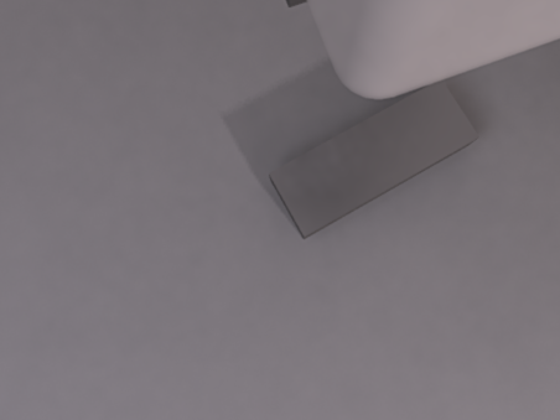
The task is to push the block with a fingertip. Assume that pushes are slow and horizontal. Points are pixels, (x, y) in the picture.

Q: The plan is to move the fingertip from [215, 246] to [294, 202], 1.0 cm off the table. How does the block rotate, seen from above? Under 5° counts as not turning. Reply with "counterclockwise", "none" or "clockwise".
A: none
